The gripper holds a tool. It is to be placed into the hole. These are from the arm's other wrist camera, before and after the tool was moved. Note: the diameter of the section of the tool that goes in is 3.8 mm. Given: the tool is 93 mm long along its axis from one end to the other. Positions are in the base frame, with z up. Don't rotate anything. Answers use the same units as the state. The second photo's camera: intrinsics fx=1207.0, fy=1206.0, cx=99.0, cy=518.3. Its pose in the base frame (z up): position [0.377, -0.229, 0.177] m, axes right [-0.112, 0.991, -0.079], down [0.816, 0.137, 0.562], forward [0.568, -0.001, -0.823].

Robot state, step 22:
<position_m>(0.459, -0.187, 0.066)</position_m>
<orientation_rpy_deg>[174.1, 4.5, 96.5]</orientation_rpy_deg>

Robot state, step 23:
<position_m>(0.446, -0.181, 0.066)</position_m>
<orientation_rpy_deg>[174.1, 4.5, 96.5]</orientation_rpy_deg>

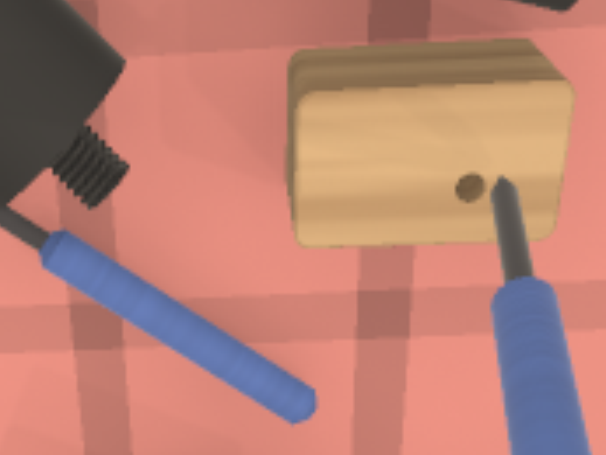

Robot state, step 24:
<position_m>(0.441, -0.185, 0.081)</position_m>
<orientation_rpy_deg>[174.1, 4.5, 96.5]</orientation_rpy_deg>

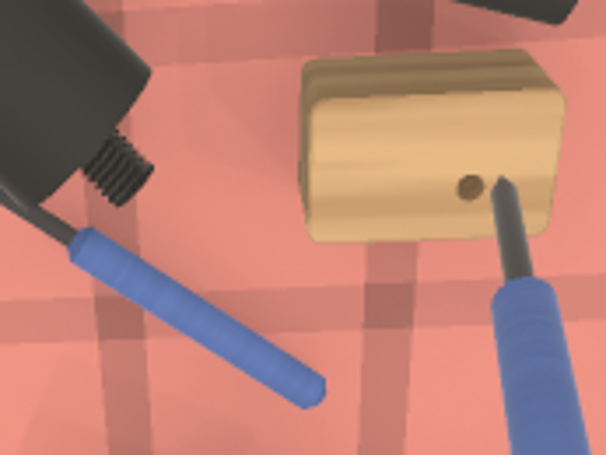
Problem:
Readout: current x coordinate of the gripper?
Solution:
0.441 m

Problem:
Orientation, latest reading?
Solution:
[174.1, 4.5, 96.5]
